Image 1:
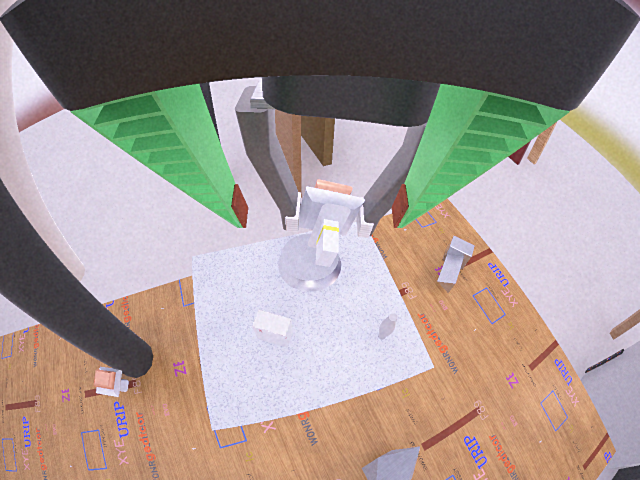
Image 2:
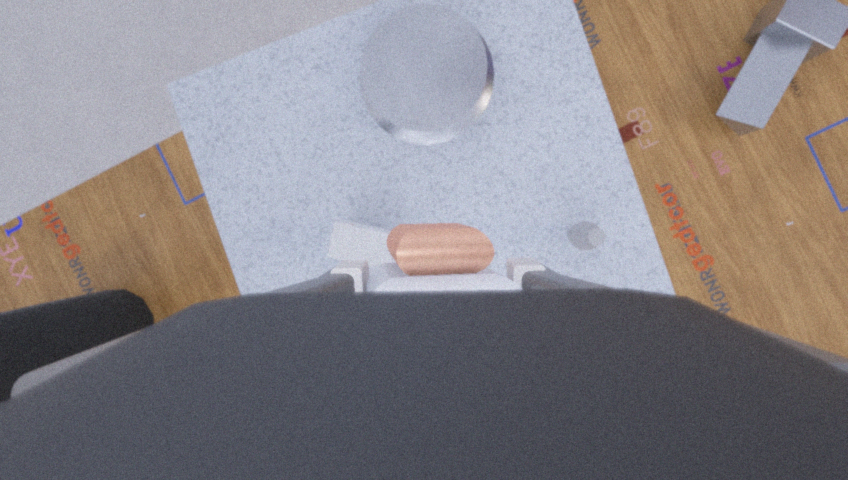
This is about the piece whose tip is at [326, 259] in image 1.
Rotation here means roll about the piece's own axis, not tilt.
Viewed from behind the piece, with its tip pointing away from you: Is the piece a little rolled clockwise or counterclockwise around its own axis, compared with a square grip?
Counterclockwise
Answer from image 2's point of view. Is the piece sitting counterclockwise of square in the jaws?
Yes
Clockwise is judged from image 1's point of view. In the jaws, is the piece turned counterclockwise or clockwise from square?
Clockwise
